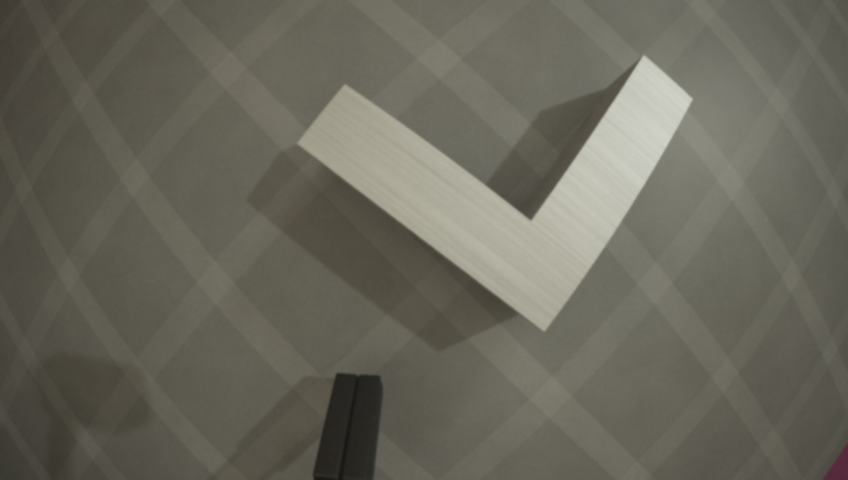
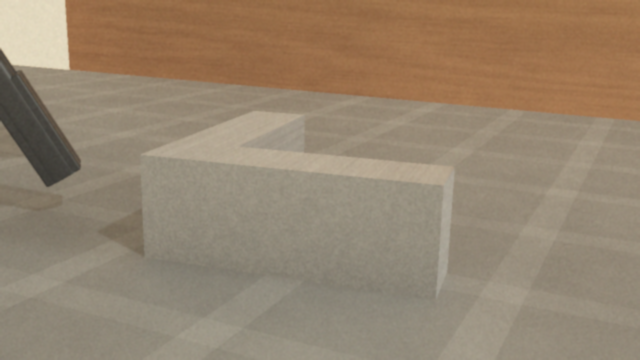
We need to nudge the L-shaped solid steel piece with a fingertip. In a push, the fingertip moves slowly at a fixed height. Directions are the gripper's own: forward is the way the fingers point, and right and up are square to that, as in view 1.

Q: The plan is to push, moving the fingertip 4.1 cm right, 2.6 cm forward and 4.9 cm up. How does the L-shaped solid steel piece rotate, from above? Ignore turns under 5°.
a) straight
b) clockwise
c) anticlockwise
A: a

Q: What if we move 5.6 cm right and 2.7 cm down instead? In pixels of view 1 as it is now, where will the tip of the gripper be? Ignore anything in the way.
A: (522, 439)

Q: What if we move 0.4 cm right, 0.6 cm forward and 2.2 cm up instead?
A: (369, 321)

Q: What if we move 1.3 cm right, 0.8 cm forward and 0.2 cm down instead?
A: (402, 375)

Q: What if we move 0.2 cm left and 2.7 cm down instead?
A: (359, 437)

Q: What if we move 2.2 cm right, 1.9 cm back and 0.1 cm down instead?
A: (431, 443)

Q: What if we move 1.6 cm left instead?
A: (309, 383)
